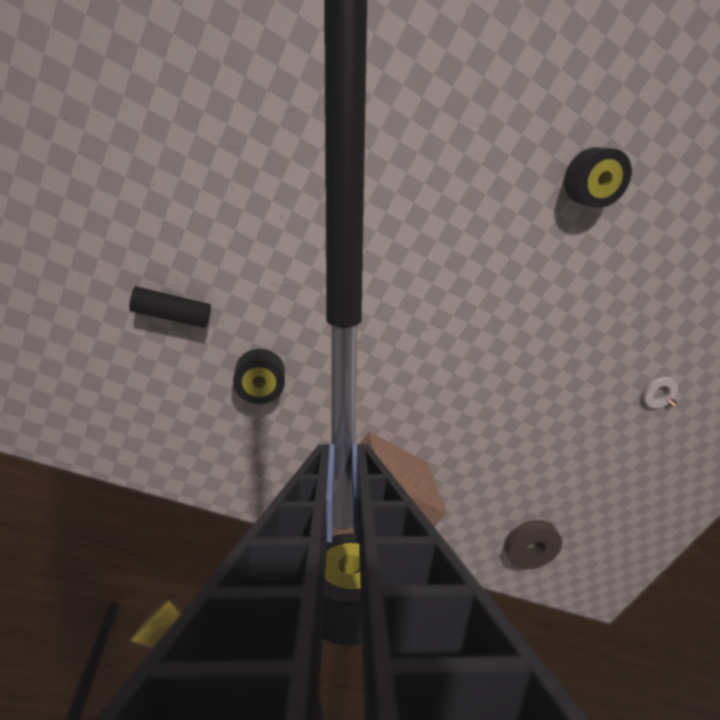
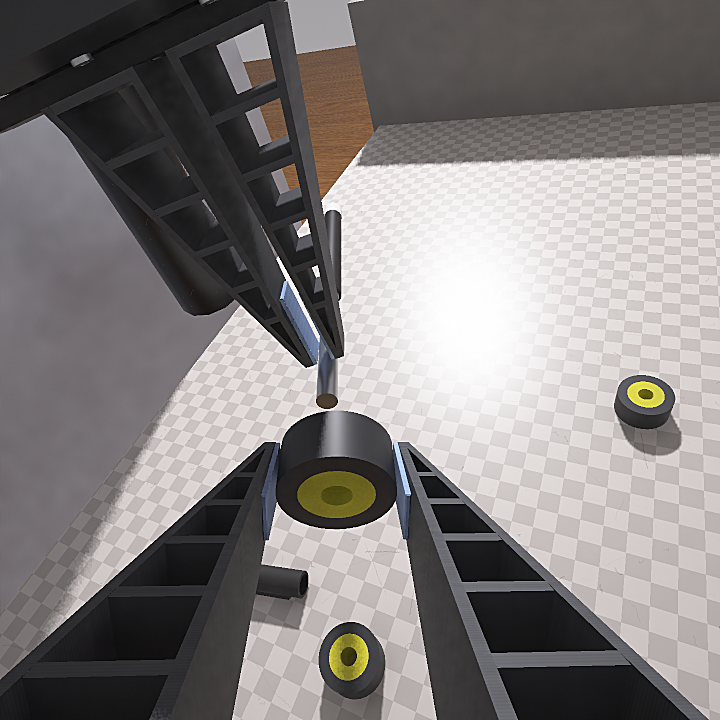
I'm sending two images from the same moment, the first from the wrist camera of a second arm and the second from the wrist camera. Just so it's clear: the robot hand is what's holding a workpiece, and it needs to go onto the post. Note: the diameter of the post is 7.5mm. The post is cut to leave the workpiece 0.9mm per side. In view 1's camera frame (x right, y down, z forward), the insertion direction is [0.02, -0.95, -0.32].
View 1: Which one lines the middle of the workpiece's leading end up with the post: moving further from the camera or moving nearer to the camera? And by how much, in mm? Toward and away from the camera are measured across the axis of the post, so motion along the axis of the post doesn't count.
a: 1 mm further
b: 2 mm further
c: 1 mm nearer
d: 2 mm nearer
d
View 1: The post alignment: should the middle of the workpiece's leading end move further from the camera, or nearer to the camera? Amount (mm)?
Nearer, 2 mm
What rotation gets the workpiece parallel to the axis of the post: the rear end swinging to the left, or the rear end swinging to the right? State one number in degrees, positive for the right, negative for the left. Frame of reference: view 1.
0
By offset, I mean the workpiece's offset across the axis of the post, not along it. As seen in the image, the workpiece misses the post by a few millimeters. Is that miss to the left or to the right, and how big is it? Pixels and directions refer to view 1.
To the right, 3 mm
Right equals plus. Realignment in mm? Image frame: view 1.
-3 mm
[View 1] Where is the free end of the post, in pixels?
(342, 522)
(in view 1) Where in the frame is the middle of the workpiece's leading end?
(350, 564)
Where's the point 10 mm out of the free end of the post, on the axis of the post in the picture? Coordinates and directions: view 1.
(342, 547)
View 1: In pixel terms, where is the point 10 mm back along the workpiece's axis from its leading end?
(350, 587)
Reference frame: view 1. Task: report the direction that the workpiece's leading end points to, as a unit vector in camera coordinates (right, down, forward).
[0.02, -0.95, -0.32]
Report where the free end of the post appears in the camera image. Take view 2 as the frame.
(326, 401)
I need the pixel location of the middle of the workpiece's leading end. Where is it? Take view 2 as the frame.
(337, 447)
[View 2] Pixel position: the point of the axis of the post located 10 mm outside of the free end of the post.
(326, 423)
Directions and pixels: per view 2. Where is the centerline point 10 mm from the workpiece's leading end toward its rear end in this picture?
(336, 474)
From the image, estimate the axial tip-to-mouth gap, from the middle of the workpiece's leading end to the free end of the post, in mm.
19 mm
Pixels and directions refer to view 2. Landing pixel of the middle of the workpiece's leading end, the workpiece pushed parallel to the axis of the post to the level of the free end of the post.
(337, 403)
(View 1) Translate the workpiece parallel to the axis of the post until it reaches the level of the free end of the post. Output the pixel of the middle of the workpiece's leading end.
(351, 517)
